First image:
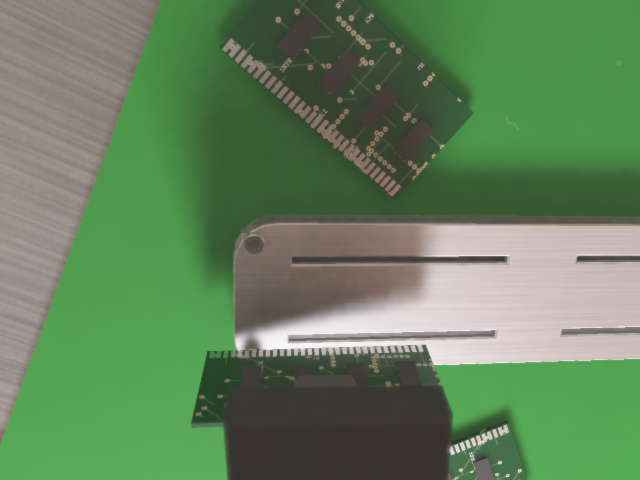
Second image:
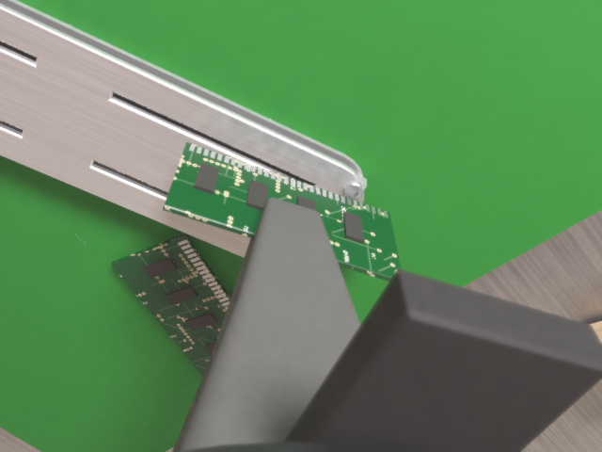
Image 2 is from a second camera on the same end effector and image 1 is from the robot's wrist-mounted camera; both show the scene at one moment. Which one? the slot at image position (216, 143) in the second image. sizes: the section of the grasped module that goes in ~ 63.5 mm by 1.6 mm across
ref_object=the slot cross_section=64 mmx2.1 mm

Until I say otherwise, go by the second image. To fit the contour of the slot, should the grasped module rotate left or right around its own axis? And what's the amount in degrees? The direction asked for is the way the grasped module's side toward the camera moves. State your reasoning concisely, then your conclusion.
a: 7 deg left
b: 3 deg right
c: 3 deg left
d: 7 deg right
Across its leading end, its midline runs from (189, 145) to (384, 212)
Matched to the slot, that would run from (191, 140) to (382, 216)
So it's rolled about 3° left
Final answer: b
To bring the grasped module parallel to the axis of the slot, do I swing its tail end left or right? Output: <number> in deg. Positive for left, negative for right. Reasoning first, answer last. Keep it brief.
Leading end at (290, 180)
10 mm back along its center line: (290, 198)
If it were straight, that would be at (287, 198)
The difference has a component of 3.1 px right
At about 3.57 px/mm, that's 3.1 / 3.57 = 0.9 mm
Its tail end leans asin(0.9 / 10) = 5° that way, so its leading end points left
Final answer: 5
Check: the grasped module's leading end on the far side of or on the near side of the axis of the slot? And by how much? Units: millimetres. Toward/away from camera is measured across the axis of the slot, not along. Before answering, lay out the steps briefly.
The second image: leading end at (290, 180), slot at (216, 143)
The first image: leading end at (317, 349), slot at (394, 336)
Let g be the gap along the axis, d the offset away from the second image's camera, and s the offset to the right in the second image
s ≈ 24.1 mm
In the second image it looks 0.0 mm out along the axis: 0.5 g + 0.86 d - 0.12 s = 0.0
In the first image it looks -6.3 mm out along the axis: 0.54 g - 0.78 d - 0.32 s = -6.3
Solving: g = 4.1 mm, d = 1.0 mm
Final answer: Far side, 1.0 mm
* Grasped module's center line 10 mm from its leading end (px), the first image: (318, 369)
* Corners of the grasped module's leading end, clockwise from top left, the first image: (211, 350), (421, 344), (421, 349), (211, 355)
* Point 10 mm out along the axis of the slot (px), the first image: (403, 353)
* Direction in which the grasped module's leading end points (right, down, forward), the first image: [-0.05, -0.37, 0.93]
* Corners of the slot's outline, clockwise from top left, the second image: (114, 93), (313, 184), (310, 189), (112, 100)
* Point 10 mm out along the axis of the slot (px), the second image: (208, 159)
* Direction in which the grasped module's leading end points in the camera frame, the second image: [0.01, -0.58, 0.81]
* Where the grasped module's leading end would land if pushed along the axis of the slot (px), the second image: (292, 173)
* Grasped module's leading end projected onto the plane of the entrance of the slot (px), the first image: (315, 342)
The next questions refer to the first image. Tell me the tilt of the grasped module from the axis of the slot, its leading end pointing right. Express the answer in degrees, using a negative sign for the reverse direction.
5
